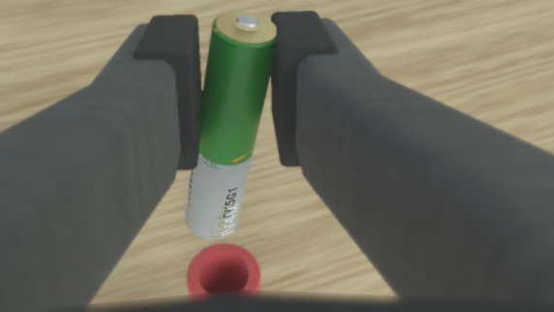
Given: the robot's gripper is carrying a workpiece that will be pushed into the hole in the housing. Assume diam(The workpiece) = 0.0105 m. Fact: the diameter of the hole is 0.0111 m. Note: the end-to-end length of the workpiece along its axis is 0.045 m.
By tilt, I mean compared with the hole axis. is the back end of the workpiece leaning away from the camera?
yes

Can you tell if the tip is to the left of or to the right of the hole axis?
Left

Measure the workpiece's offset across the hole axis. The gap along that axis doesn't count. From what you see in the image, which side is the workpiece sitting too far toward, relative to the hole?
The left

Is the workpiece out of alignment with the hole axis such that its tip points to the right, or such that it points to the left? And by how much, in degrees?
Left, 10 degrees

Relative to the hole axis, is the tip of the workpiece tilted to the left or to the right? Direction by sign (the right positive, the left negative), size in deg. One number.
-10

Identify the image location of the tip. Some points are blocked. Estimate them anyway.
[210, 219]

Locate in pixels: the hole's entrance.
[223, 274]

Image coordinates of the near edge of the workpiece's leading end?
[212, 240]

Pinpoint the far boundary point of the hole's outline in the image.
[221, 252]

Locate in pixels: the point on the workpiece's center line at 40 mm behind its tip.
[242, 48]

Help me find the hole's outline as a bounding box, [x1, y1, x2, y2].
[198, 251, 249, 297]

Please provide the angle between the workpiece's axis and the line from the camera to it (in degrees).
41 degrees

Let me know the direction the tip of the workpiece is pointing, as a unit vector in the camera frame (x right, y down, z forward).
[-0.15, 0.82, 0.55]

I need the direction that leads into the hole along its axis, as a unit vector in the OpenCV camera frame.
[0.03, 0.79, 0.62]

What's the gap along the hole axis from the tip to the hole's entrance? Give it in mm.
19.4 mm

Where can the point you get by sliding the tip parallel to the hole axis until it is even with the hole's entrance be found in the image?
[215, 274]

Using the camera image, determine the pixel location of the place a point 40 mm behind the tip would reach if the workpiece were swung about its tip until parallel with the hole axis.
[197, 56]
